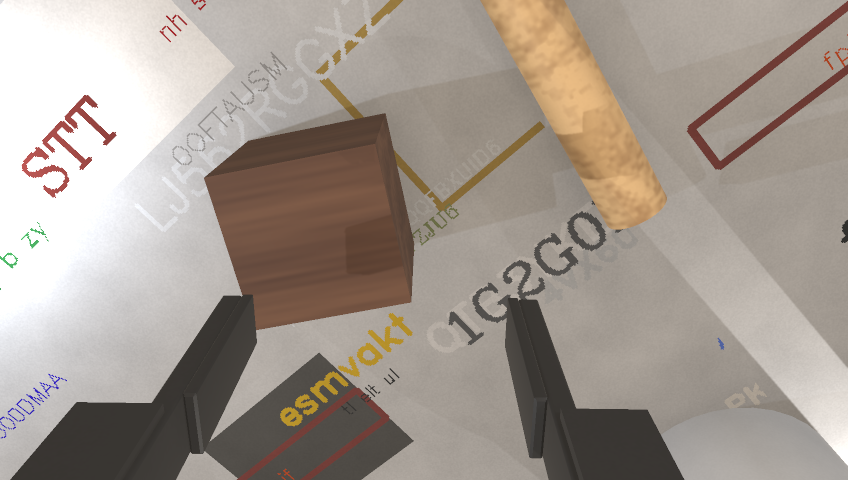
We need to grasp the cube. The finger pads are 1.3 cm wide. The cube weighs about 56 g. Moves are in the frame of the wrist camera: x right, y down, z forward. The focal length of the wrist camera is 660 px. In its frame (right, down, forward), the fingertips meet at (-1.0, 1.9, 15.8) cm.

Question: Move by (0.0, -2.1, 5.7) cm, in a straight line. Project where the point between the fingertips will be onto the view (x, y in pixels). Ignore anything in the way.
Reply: (393, 233)

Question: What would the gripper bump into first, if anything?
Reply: The cube
